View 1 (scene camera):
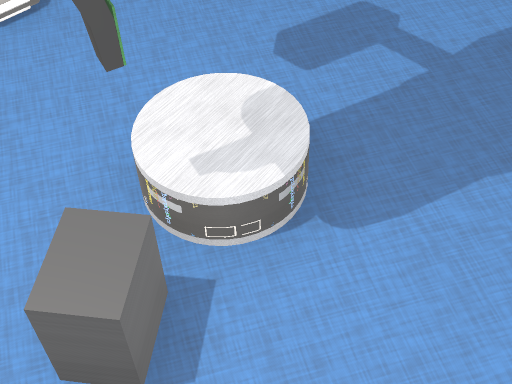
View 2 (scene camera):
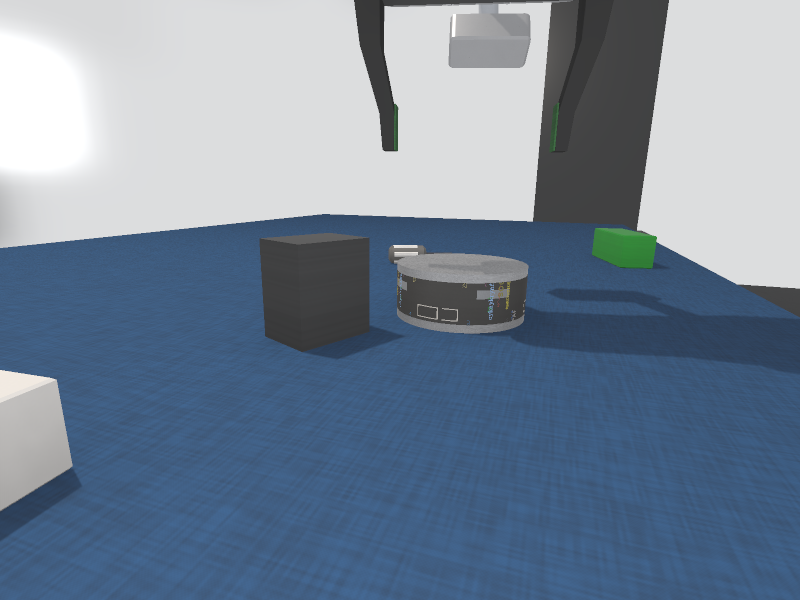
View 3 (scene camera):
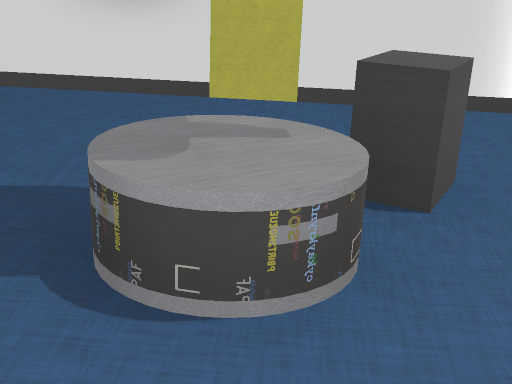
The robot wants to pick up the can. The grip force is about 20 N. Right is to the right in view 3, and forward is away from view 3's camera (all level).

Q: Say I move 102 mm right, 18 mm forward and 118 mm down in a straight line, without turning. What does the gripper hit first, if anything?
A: The can
